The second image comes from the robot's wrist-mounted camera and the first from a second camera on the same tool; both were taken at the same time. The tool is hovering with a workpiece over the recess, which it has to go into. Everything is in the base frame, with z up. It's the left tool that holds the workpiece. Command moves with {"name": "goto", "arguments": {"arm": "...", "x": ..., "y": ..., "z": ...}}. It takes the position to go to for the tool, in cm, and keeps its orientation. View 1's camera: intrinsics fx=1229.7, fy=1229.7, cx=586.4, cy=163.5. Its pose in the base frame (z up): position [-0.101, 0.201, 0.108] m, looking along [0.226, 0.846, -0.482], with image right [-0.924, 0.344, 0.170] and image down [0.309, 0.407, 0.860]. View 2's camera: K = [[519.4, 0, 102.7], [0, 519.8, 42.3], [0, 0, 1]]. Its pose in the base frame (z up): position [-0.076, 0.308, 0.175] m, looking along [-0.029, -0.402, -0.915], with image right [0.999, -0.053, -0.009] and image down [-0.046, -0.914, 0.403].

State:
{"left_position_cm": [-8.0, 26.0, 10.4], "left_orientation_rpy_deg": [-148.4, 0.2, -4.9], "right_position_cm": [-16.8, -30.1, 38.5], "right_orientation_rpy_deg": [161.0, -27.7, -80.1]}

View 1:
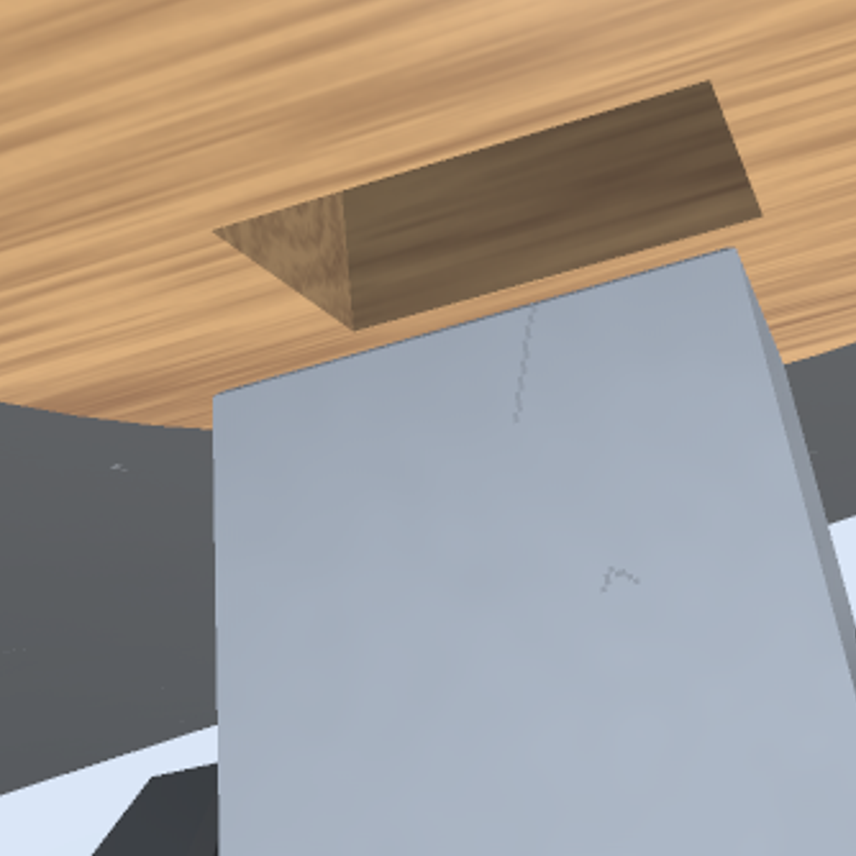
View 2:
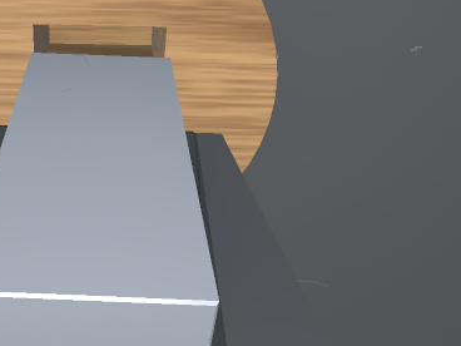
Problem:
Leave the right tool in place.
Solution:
{"name": "goto", "arguments": {"arm": "right", "x": -16.8, "y": -30.1, "z": 38.5}}

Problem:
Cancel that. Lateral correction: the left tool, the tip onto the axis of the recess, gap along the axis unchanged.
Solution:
{"name": "goto", "arguments": {"arm": "left", "x": -8.0, "y": 26.1, "z": 10.4}}
